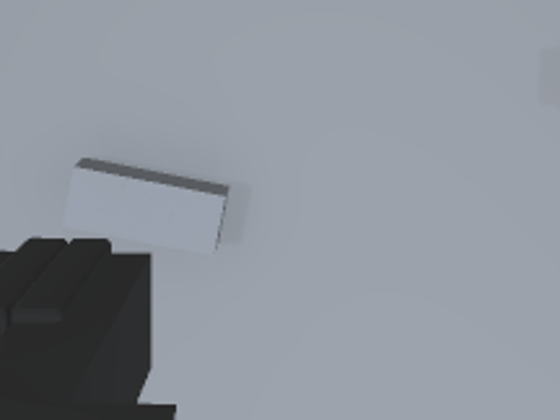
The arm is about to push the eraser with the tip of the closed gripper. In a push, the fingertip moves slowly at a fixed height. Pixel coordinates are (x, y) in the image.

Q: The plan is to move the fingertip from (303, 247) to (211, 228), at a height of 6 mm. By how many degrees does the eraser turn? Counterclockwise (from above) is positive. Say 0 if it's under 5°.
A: 0
